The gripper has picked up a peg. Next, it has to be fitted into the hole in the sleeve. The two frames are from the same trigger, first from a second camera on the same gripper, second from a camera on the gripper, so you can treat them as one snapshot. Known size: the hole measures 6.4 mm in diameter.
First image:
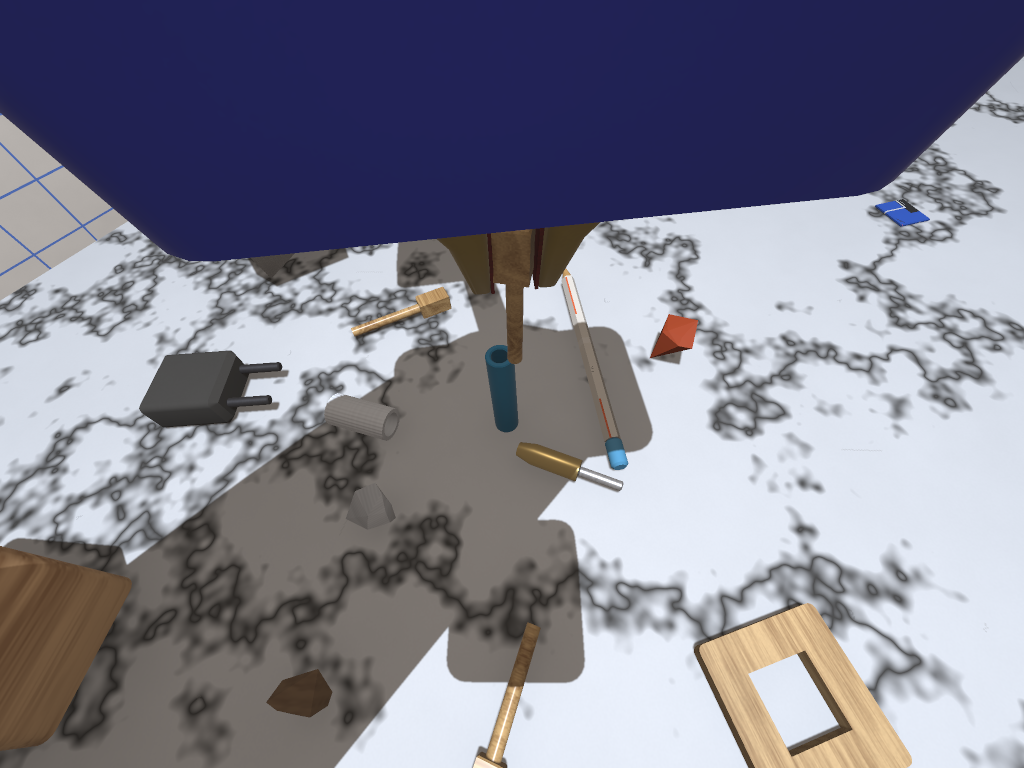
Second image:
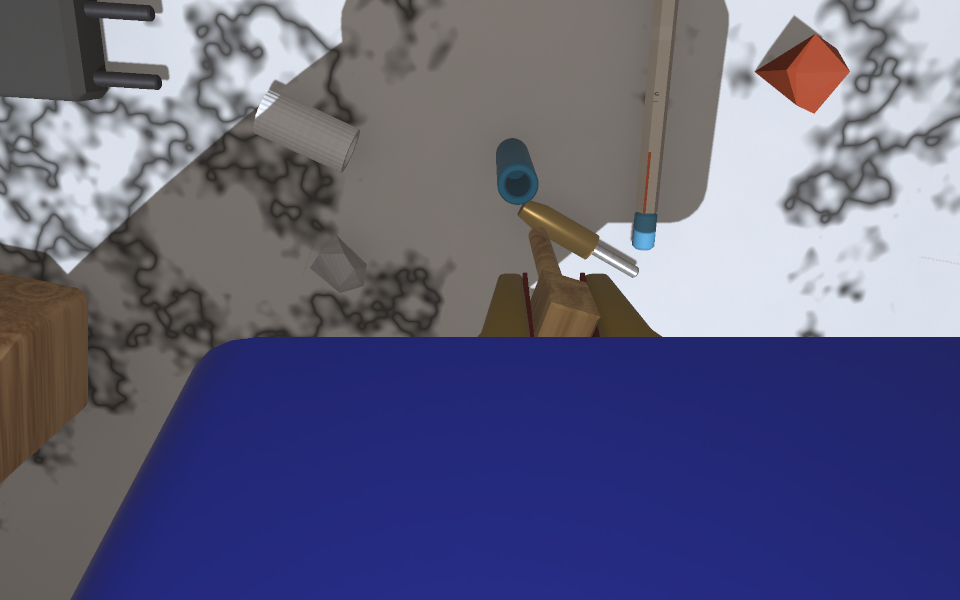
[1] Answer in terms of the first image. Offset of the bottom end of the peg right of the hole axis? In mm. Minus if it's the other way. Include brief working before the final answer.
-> Tip at (515, 358), hole at (499, 355)
Gap along the axis ≈ 10.7 mm
Pushed straight in, it lands at (516, 377)
Its miss has a component of 14.8 px right
Scale that way ≈ 2.84 px/mm
Offset = 14.8 / 2.84 = 5.2 mm
Final answer: 5.2
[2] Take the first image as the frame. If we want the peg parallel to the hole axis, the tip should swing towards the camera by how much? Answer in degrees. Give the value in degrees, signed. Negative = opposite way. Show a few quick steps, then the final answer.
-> If it were straight, the peg would be seen about 38° from end-on
It's seen about 35° from end-on
Its back end leans 38 - 35 = 3° towards the camera, so its tip points away from the camera
Final answer: 3
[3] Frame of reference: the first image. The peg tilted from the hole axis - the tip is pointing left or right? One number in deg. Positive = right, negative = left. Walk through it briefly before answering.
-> Tip at (515, 358)
30 mm back along its center line: (514, 292)
If it were straight, that would be at (510, 289)
The difference has a component of 3.5 px right
At about 3.75 px/mm, that's 3.5 / 3.75 = 0.9 mm
Its back end leans asin(0.9 / 30) = 2° that way, so its tip points left
Final answer: -2
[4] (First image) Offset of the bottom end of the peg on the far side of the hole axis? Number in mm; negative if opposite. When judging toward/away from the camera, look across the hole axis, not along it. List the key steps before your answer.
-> Tip at (515, 358), hole at (499, 355)
Gap along the axis ≈ 10.7 mm
Pushed straight in, it lands at (516, 377)
Its miss has a component of 23.1 px towards the camera
Scale that way ≈ 2.27 px/mm
Offset = 23.1 / 2.27 = 10.2 mm
Final answer: -10.2
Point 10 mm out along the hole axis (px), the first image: (497, 337)
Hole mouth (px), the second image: (517, 184)
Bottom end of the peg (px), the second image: (538, 235)
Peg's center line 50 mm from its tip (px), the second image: (564, 325)
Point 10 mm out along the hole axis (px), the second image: (519, 193)
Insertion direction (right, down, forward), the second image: [0.01, -0.36, 0.93]
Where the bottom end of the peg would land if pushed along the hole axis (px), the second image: (535, 224)
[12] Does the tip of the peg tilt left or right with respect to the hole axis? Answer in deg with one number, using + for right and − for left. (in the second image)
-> -2
